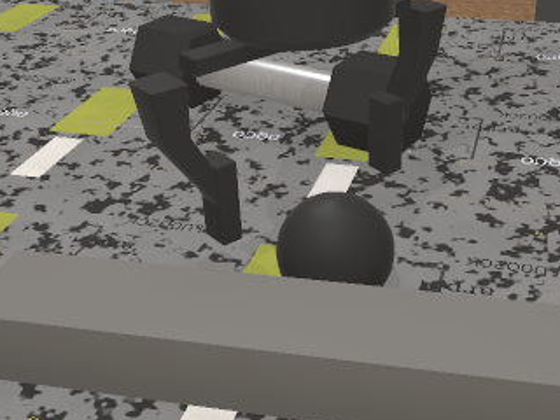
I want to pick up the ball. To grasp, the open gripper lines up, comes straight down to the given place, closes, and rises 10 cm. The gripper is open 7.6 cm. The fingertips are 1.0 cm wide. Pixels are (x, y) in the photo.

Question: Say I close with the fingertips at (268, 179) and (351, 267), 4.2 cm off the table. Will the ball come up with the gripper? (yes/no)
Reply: no
